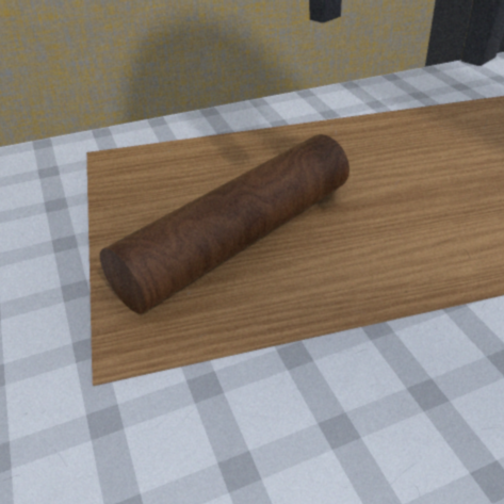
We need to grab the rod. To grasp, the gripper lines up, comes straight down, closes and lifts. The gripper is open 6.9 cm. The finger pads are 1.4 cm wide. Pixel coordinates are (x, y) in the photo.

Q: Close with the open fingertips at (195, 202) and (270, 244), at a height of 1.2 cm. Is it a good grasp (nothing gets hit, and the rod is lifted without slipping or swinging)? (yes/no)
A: yes
